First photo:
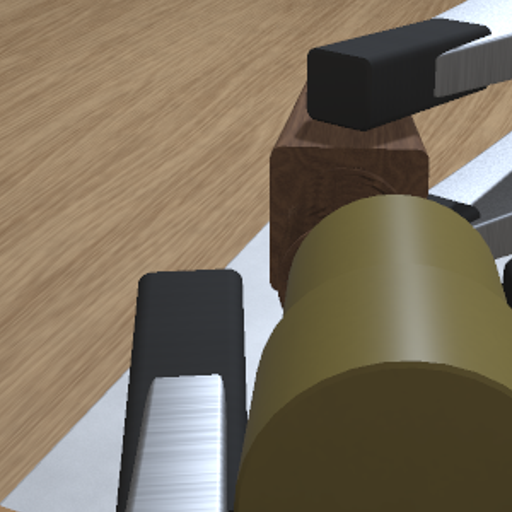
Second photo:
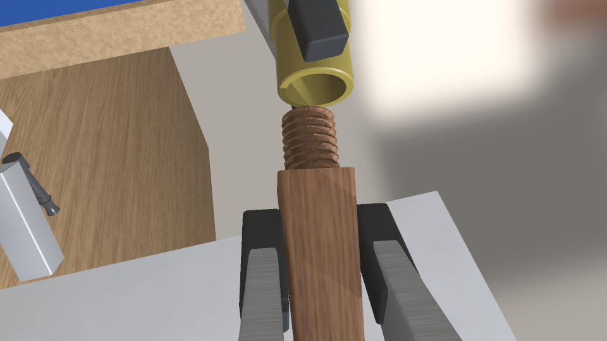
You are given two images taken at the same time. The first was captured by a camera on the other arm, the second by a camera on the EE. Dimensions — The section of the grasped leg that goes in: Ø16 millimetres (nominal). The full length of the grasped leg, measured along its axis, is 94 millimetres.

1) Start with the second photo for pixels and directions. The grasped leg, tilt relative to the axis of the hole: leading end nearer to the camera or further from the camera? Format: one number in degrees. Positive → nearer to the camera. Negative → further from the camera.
0

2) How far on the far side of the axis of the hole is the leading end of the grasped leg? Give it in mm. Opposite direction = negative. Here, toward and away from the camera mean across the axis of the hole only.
4.6

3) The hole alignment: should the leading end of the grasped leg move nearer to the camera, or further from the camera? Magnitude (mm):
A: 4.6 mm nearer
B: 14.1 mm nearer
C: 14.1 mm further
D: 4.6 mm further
A

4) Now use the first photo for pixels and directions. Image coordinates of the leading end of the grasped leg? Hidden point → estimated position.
[345, 288]

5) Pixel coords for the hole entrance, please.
[393, 292]

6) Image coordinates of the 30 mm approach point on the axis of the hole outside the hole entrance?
[387, 193]

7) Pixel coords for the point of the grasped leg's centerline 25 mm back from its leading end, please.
[348, 207]

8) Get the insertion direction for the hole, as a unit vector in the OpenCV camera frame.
[-0.02, 0.30, -0.95]

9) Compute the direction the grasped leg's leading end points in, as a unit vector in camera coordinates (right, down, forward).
[-0.02, 0.30, -0.95]

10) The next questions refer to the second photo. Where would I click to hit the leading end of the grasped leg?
[307, 117]

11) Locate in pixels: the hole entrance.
[316, 90]

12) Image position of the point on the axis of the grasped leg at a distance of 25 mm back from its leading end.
[314, 199]

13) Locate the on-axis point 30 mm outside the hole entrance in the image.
[325, 189]

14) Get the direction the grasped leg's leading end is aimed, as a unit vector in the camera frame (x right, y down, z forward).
[-0.07, -0.93, 0.35]

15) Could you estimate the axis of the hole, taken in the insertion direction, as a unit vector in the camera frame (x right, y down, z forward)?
[-0.07, -0.93, 0.35]

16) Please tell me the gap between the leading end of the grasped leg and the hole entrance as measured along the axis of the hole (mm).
6.1

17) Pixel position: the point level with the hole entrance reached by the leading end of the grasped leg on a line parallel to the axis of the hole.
[306, 99]

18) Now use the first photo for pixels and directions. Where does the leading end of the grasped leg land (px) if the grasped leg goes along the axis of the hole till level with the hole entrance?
[345, 312]

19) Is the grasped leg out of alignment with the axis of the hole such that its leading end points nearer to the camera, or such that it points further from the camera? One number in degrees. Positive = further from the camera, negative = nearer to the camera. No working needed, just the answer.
0

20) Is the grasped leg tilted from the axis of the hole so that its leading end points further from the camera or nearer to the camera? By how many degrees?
0°
